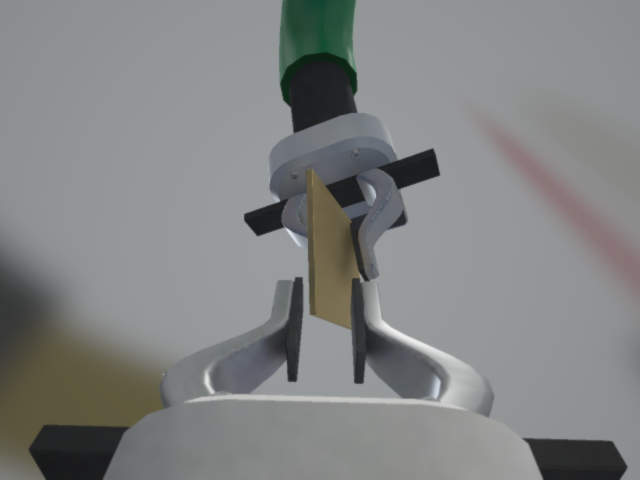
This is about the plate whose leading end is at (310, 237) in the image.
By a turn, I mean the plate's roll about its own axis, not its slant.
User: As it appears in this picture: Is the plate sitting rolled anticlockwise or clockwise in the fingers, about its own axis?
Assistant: Clockwise
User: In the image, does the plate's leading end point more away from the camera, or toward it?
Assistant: Toward
